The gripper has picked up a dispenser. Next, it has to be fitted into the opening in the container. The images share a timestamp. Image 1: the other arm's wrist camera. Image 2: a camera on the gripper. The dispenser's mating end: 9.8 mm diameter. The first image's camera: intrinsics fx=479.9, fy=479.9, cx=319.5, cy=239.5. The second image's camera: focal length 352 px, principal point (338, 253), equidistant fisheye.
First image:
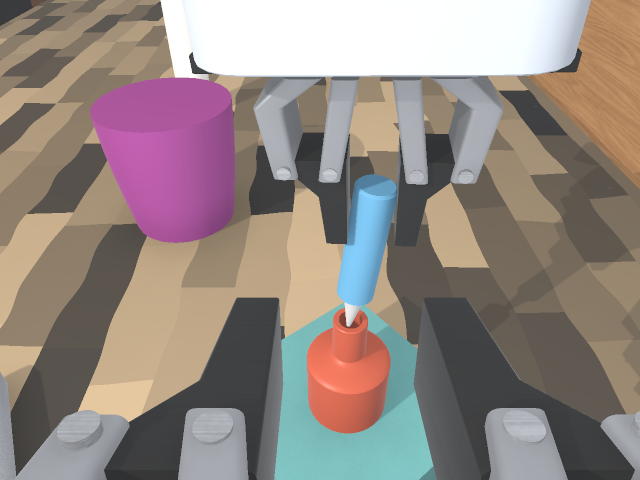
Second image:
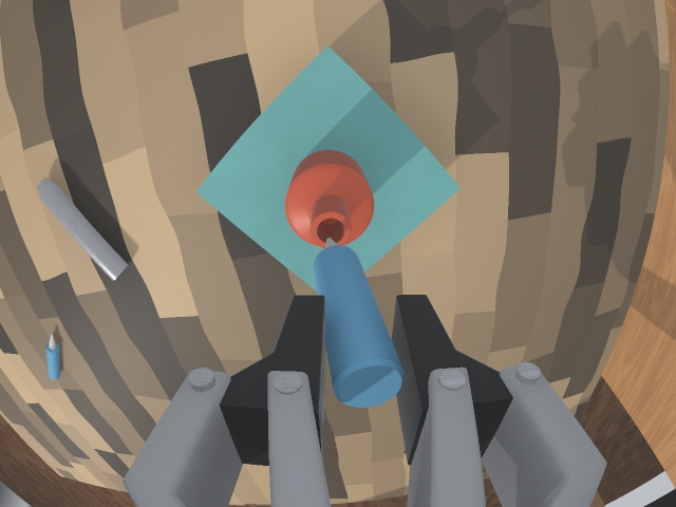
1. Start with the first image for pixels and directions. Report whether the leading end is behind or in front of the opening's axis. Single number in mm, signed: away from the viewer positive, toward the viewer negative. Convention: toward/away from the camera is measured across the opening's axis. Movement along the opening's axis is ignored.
-3.4
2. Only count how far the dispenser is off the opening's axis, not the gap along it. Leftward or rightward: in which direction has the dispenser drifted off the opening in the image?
Leftward
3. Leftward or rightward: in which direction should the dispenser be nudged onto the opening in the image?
Rightward
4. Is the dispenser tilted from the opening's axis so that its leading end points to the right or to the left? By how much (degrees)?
6° left
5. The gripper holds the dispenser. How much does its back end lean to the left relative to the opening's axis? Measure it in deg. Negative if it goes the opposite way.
-6
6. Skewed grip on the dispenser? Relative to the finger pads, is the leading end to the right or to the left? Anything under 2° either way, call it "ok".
left
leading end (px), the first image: (348, 324)
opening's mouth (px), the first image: (350, 319)
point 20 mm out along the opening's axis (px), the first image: (352, 288)
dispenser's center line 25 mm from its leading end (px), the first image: (356, 285)
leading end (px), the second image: (329, 239)
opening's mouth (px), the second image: (330, 231)
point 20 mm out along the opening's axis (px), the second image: (332, 255)
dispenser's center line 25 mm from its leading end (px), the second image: (338, 271)
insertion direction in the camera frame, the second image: [-0.04, -0.45, 0.89]
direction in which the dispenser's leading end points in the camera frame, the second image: [-0.14, -0.45, 0.88]
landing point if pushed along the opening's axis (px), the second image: (329, 239)
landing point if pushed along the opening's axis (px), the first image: (348, 325)
